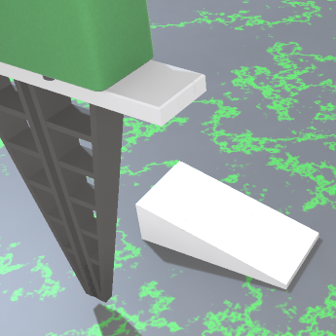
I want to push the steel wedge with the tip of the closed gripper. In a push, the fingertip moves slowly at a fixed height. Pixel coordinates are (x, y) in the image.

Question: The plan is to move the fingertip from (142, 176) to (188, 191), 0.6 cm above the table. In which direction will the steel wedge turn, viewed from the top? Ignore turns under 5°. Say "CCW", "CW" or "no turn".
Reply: CW
